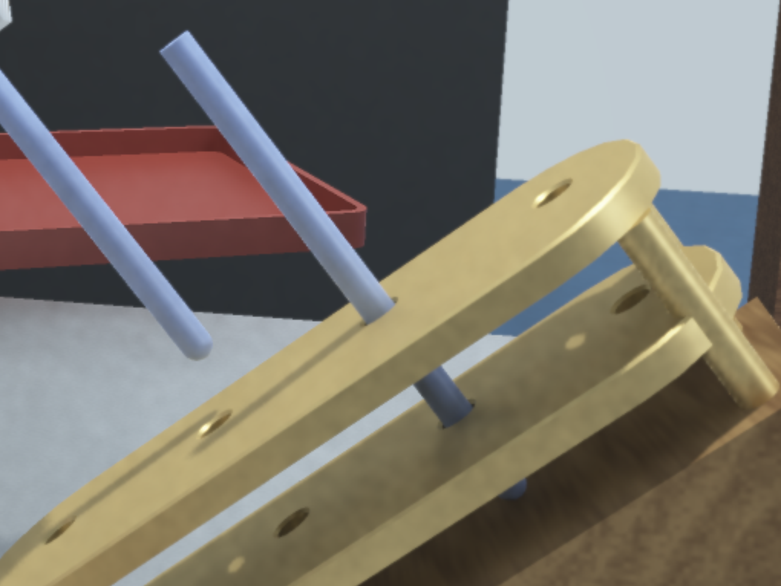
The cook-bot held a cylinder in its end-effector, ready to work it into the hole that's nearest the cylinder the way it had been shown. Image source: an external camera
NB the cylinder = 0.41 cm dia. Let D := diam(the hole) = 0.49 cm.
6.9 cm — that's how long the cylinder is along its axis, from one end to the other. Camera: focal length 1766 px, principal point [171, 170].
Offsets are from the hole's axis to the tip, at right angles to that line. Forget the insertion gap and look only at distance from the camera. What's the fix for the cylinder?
Move it toward the camera.

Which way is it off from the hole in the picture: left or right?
Right

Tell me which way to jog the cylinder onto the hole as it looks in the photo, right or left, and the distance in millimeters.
Left, 4.3 millimeters

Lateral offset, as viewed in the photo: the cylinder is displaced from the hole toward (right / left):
Right

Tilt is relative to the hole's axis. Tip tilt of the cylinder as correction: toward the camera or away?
As correction, the tip should be tilted 4° away from the camera.

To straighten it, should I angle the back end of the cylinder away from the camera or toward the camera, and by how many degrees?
Toward the camera, 4 degrees

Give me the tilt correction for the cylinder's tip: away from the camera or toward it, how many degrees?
Away from the camera, 4°
